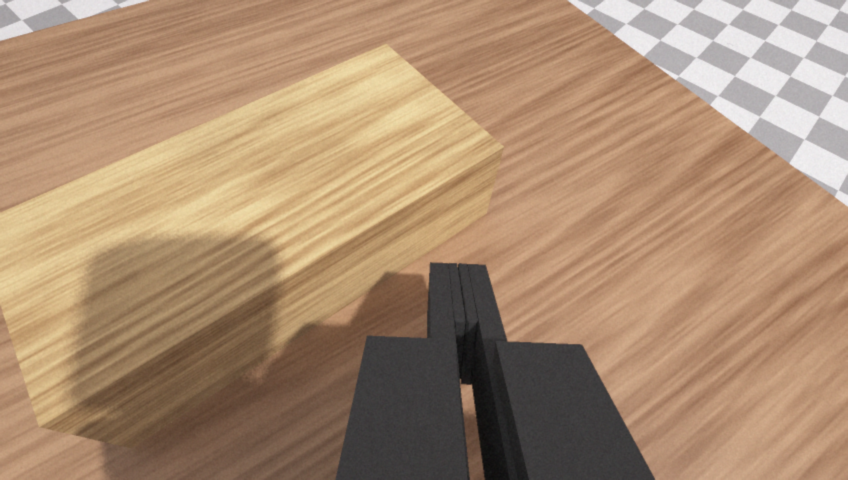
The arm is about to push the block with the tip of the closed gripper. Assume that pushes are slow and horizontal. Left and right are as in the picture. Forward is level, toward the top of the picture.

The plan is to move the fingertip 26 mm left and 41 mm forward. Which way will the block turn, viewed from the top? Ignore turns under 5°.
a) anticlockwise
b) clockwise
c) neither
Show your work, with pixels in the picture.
The push goes from [455, 290] to [367, 168].
In the picture, it goes mostly up.
The center of mass is at [276, 217]. Projected to the push's height, it's at [265, 193].
The push's line passes right of the center of mass.
Pushing up, right of the center of mass, turns it counterclockwise.
Answer: a

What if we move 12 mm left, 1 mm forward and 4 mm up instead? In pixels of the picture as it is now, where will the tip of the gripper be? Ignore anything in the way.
[410, 277]

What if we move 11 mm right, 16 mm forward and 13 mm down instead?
[485, 261]

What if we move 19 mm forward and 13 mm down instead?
[449, 252]

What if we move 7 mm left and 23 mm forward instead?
[427, 219]

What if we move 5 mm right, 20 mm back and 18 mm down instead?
[469, 386]
